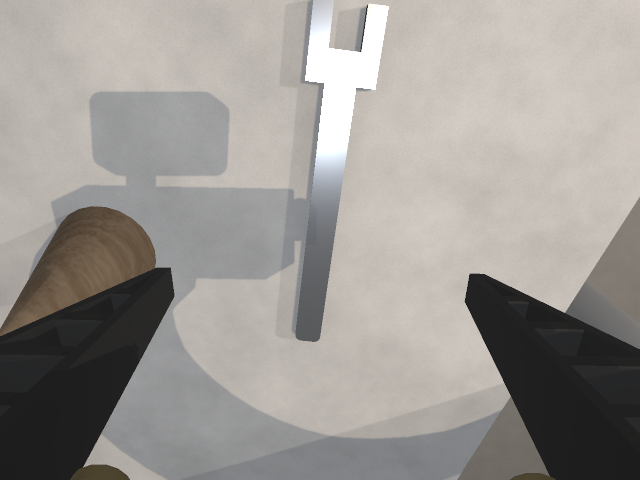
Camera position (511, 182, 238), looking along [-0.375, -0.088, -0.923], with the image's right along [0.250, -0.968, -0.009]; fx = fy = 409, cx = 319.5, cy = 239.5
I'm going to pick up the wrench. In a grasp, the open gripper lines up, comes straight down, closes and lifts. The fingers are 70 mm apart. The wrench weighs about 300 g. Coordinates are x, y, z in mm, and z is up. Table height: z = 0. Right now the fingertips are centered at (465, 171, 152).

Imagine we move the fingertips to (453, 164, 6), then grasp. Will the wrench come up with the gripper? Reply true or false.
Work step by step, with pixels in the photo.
Open fingertips: (268, 180) and (389, 182)
Their height above the table: 6 mm
Way in: clear.
The fingers overlap it by 4 mm from their tips.
Width at the pads: 17 mm
Once gripped, the pads press on it about 5° from head-on.
Weight: about 300 g
Center of mass: (327, 180), 0 mm horizontally from the middle of where it's gripped
The pads can hold that.
Answer: true

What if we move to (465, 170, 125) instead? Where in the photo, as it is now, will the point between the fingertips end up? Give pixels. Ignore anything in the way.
(322, 240)

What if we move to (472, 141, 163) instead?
(462, 313)

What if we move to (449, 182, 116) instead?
(276, 264)

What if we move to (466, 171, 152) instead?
(321, 280)

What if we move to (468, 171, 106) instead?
(323, 209)
